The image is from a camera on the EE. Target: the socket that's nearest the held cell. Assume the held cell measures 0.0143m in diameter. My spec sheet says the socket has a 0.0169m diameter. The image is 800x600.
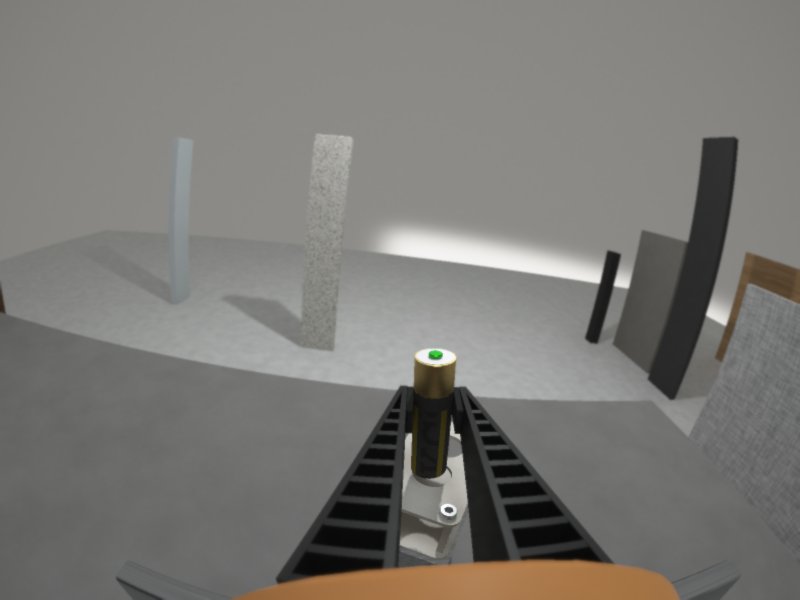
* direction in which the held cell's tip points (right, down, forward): [-0.01, 0.96, 0.27]
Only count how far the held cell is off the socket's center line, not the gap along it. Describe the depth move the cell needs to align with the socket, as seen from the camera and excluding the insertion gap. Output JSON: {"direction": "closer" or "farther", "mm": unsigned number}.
{"direction": "farther", "mm": 2.5}
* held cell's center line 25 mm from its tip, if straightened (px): (439, 419)
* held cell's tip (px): (428, 467)
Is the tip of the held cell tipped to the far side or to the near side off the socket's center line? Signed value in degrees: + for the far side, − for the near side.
-0.7
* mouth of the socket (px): (432, 472)
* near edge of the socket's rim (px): (429, 486)
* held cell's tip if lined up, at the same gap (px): (434, 464)
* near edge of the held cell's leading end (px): (425, 479)
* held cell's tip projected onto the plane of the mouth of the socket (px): (426, 475)
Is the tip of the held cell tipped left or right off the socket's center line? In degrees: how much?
6.7° right
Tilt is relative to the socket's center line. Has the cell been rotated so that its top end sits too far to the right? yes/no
no
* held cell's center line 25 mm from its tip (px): (432, 417)
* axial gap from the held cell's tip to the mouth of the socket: 4.7 mm
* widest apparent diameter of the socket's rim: 40 px
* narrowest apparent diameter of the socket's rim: 27 px
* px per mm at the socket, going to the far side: 1.6
